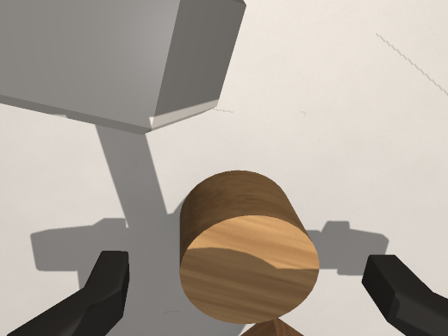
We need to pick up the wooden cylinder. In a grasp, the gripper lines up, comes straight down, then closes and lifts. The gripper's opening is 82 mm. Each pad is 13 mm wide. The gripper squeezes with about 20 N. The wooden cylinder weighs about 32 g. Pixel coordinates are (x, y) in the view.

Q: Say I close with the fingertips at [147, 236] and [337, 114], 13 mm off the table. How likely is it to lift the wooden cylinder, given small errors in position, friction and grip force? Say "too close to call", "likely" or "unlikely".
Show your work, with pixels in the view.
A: Way in: clear.
The fingers overlap it by 18 mm from their tips.
They only catch its edge, so the first finger pushes it aside.
Answer: unlikely
